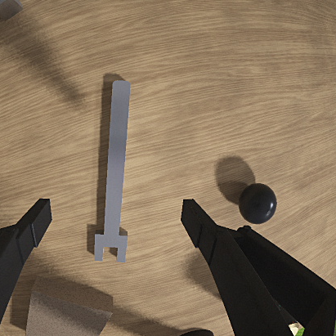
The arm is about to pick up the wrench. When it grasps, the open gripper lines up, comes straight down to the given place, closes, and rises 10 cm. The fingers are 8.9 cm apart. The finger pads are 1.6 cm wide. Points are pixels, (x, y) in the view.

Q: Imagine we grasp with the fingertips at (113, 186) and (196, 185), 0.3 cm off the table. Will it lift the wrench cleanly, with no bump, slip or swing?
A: No
